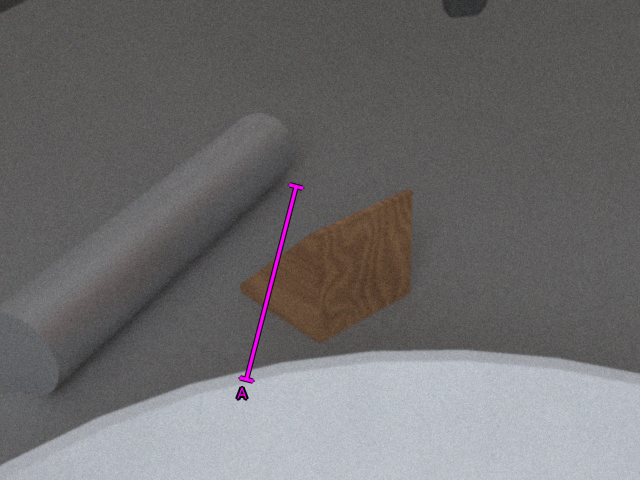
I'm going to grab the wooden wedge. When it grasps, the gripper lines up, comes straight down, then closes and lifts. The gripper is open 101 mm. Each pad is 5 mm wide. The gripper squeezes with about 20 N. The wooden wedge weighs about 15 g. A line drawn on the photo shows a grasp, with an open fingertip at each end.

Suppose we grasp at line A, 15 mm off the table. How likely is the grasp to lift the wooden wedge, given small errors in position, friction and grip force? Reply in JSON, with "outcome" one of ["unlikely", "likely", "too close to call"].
{"outcome": "unlikely"}
